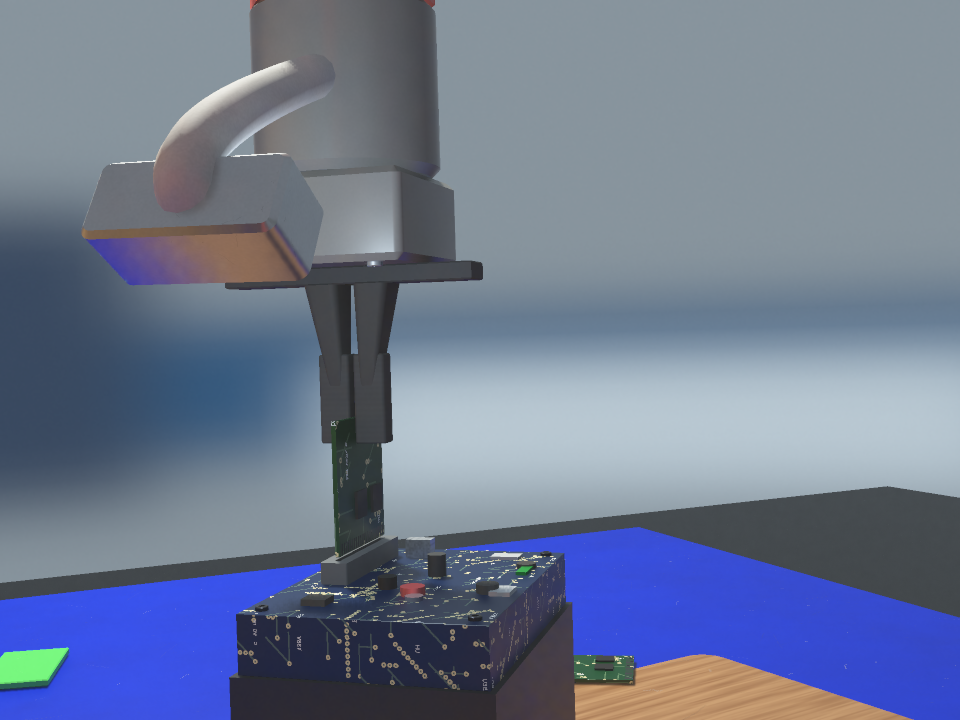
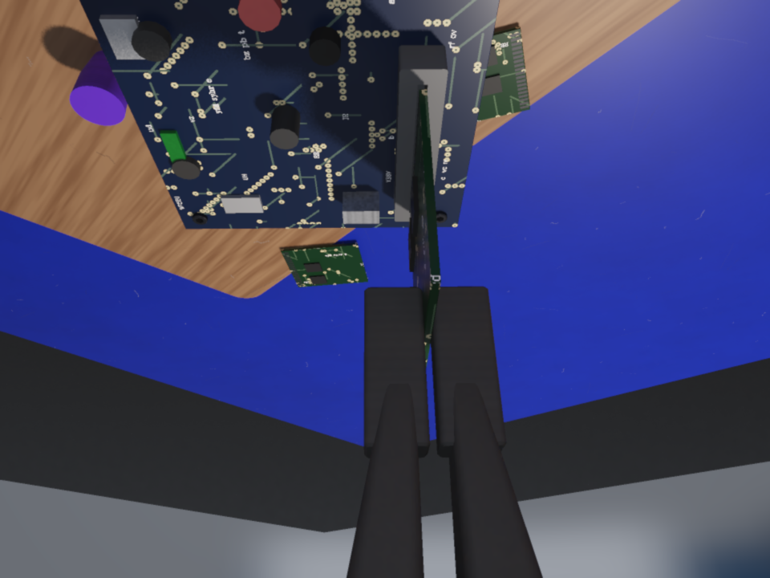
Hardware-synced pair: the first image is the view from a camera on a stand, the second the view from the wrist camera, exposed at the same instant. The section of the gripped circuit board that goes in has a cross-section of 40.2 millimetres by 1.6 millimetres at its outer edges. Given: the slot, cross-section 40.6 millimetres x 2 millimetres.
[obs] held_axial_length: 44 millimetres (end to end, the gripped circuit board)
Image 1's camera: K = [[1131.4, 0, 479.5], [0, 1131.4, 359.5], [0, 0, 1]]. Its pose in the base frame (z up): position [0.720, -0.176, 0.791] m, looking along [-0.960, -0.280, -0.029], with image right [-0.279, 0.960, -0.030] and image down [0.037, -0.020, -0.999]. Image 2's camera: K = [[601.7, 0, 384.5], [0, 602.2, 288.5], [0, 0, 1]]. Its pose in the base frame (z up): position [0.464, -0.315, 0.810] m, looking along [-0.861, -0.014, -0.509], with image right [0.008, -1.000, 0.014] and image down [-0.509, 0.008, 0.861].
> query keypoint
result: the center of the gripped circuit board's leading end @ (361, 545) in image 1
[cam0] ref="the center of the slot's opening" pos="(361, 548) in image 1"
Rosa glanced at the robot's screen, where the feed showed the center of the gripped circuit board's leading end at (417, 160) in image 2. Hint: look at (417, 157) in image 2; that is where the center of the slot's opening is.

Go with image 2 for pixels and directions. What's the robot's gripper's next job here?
It's lined up and straight, so guide it straight in.
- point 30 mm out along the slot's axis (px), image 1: (358, 460)
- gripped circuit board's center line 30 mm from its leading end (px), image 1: (358, 457)
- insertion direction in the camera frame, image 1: [0.03, 1.00, 0.03]
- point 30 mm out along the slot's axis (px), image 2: (423, 269)
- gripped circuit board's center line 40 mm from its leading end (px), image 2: (426, 319)
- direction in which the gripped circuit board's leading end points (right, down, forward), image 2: [-0.01, -0.86, 0.51]
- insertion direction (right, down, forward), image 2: [-0.01, -0.86, 0.51]
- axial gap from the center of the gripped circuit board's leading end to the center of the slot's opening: 1.1 mm
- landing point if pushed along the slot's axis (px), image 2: (417, 156)
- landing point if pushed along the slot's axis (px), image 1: (361, 548)
